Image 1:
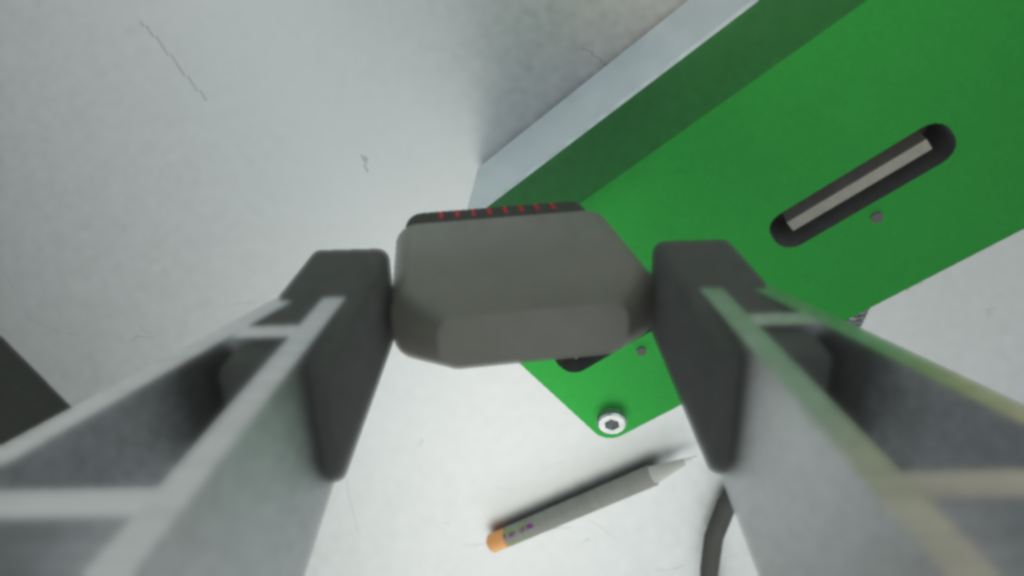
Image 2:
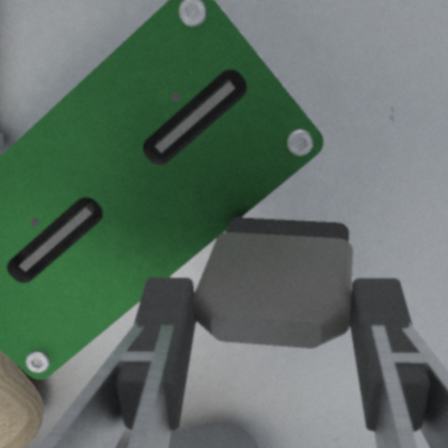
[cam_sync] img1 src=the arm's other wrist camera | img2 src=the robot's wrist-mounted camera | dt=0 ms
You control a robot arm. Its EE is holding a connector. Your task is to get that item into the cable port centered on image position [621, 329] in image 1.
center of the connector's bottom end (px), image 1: [496, 226]
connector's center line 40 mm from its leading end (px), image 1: [534, 335]
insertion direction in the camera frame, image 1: [0.07, -0.57, 0.82]
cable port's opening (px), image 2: [194, 118]
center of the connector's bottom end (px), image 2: [288, 231]
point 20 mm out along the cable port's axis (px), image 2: [190, 131]
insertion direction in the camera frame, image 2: [-0.06, -0.34, 0.94]
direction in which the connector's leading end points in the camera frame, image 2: [0.14, -0.52, 0.84]
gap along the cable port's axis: 7.6 mm
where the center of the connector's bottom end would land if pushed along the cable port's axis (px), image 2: [285, 222]
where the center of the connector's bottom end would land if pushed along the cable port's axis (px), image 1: [500, 205]
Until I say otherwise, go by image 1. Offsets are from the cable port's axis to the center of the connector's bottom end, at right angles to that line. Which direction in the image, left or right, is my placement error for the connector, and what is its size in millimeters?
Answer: Left, 22.6 mm
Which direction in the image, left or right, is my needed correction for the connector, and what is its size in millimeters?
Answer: Right, 22.6 mm
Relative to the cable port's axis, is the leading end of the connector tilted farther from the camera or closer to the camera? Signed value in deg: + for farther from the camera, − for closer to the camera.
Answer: +12
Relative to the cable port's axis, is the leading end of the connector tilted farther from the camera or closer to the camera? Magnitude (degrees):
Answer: farther, 12°
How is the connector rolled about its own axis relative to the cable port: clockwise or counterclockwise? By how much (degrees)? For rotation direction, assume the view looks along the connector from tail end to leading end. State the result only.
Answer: clockwise, 39°
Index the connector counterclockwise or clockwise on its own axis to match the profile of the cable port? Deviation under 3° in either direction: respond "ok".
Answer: counterclockwise
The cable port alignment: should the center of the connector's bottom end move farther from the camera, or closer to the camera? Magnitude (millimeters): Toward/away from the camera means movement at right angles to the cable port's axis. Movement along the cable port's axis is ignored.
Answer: farther, 26.8 mm
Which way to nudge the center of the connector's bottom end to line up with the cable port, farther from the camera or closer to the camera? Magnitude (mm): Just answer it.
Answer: farther, 26.8 mm
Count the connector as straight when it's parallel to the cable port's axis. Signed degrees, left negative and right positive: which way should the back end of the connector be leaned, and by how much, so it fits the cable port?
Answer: -12°
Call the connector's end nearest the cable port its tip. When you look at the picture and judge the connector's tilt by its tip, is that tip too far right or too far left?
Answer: The tip is too far left.
